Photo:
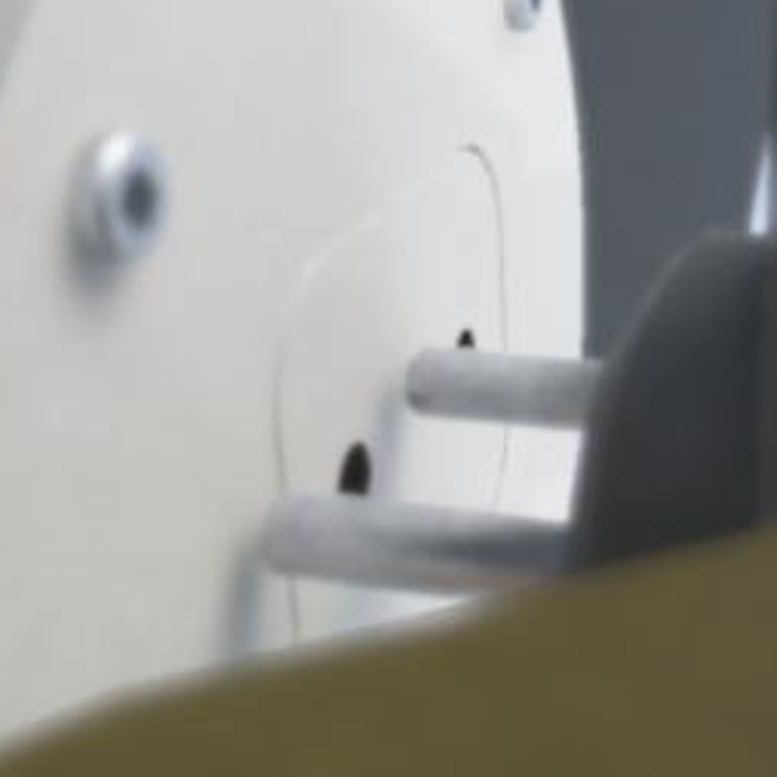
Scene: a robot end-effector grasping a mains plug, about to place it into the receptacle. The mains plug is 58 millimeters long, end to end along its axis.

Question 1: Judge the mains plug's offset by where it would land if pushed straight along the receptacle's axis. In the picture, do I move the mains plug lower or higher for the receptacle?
Move it higher in the picture.
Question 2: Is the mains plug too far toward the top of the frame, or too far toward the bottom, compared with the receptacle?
Too far toward the bottom
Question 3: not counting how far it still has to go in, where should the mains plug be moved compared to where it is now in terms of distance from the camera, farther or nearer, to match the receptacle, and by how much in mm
farther, 12.6 mm
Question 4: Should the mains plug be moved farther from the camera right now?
Yes
